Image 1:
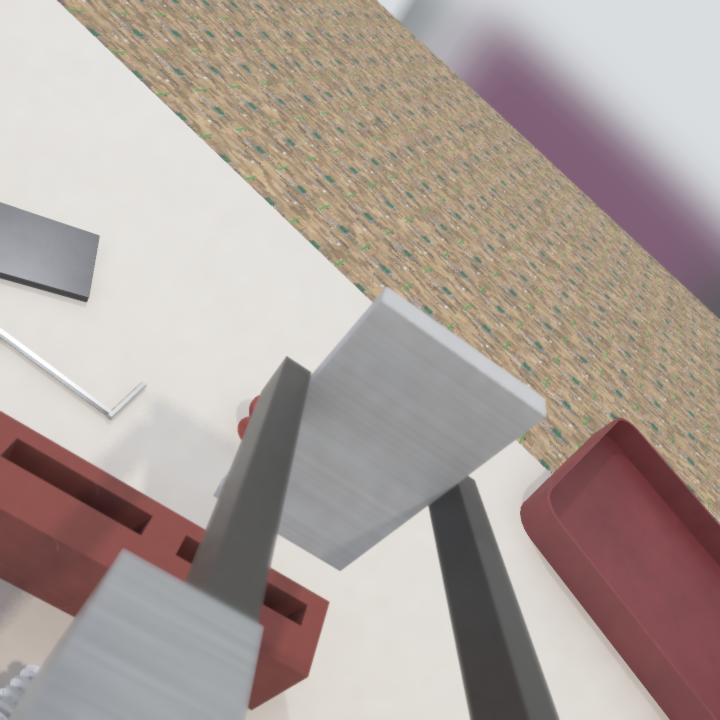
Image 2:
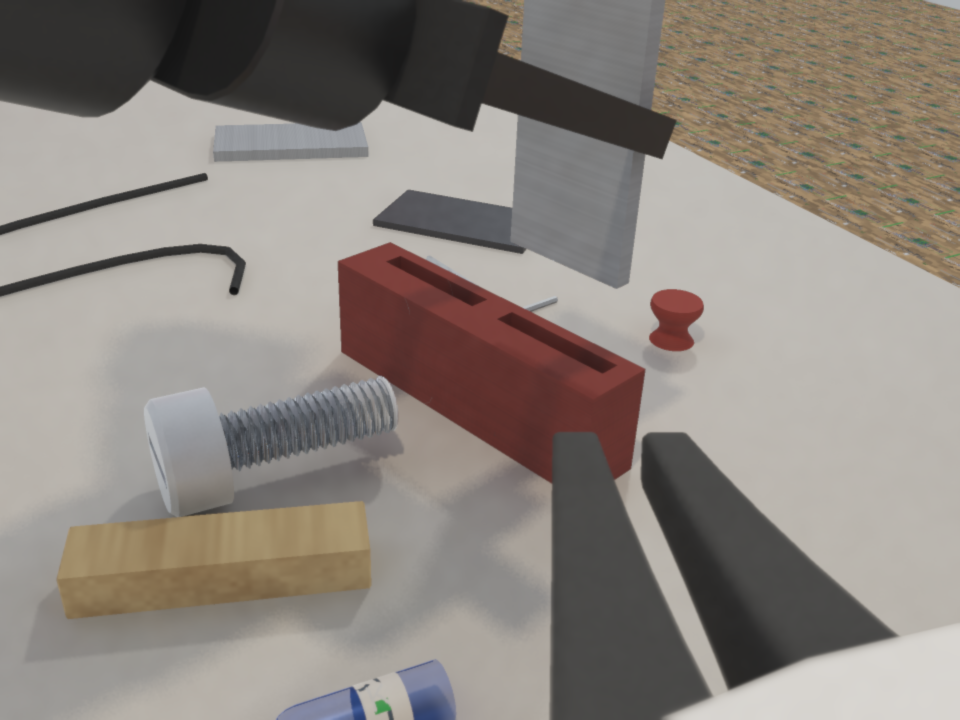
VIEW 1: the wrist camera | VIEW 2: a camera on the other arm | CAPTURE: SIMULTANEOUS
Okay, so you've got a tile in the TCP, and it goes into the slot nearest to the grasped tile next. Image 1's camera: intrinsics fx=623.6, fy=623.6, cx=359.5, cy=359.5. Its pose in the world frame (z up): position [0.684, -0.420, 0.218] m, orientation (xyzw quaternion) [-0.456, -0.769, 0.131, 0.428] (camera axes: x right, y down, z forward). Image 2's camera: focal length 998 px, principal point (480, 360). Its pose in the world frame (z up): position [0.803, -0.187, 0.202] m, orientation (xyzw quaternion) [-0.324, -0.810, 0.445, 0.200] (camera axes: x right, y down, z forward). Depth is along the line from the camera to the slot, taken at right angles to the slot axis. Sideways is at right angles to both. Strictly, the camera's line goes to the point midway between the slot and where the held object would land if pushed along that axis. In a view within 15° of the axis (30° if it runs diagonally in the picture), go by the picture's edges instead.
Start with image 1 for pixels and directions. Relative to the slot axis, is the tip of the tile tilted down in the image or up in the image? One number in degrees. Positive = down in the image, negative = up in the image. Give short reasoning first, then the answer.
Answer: Tip at (281, 526)
50 mm back along its center line: (369, 444)
If it were straight, that would be at (369, 444)
The difference has a component of 0.0 px up in the image
At about 3.84 px/mm, that's 0.0 / 3.84 = 0.0 mm
Its back end leans asin(0.0 / 50) = 0° that way
Answer: 0
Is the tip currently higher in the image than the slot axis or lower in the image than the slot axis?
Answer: higher
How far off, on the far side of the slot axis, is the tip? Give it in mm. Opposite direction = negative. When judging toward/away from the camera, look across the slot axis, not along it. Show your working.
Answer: Image 1: tip at (281, 526), slot at (244, 580)
Image 2: tip at (567, 262), slot at (555, 341)
Let g be the gap along the axis, d the offset away from image 1's camera, and s the offset downward in image 1
s ≈ -4.8 mm
In image 1 it looks 18.3 mm out along the axis: 0.54 g + 0.84 d + 0.02 s = 18.3
In image 2 it looks 26.5 mm out along the axis: 0.86 g + 0.24 d - 0.44 s = 26.5
Solving: g = 27.1 mm, d = 4.5 mm
Answer: 4.5
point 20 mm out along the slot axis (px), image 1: (271, 556)
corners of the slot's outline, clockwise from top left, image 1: (186, 535), (307, 604), (301, 625), (175, 554)
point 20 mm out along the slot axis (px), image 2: (559, 289)
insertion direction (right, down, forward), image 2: [-0.04, 0.85, 0.52]
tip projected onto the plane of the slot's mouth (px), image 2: (561, 332)
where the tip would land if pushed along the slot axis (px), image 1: (243, 561)
